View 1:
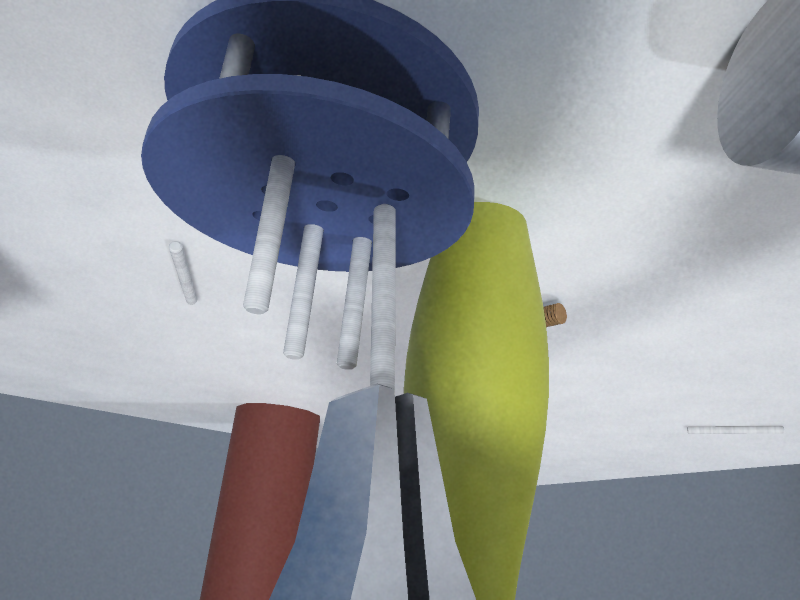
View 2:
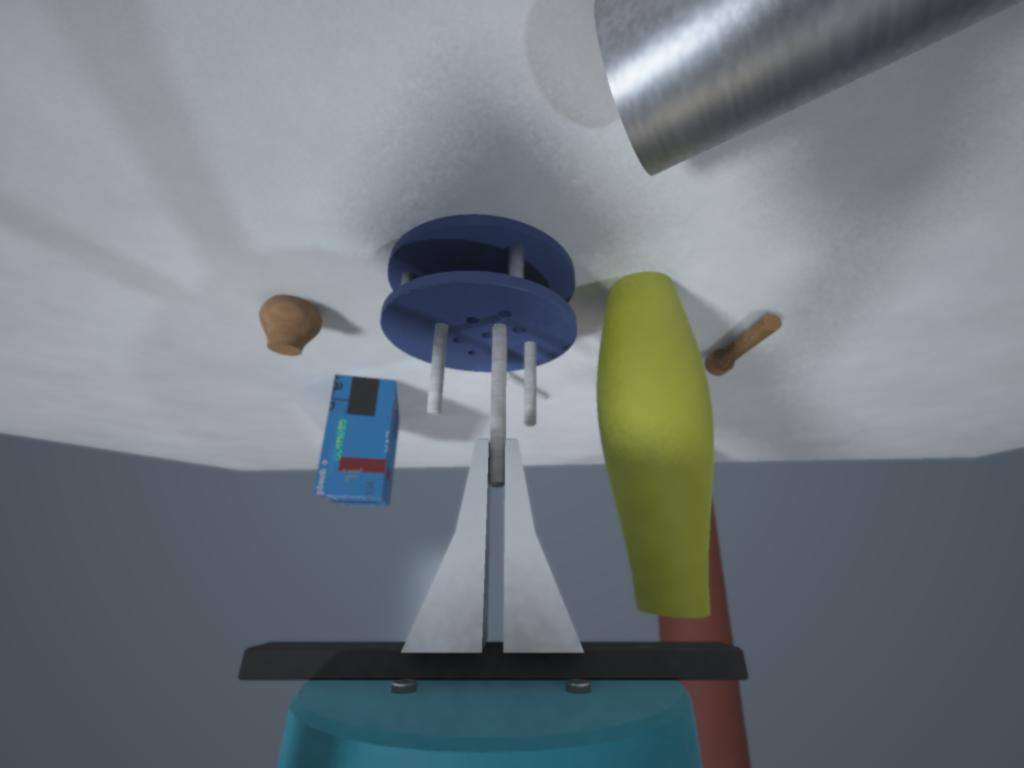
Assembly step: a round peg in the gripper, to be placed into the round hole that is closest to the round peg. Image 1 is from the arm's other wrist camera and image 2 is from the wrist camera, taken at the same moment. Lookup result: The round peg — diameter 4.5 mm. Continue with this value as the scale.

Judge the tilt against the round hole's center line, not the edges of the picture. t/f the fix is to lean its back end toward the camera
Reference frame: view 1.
false
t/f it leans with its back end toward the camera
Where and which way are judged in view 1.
true
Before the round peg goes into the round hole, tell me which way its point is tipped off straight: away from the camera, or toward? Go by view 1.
Away
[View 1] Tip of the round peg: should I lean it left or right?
Right.
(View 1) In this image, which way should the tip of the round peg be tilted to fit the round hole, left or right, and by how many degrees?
Right, 5 degrees
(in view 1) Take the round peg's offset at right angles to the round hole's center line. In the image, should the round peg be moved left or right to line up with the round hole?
Right
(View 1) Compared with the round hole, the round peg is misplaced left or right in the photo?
Left
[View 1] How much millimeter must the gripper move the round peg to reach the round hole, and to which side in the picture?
2 mm to the right
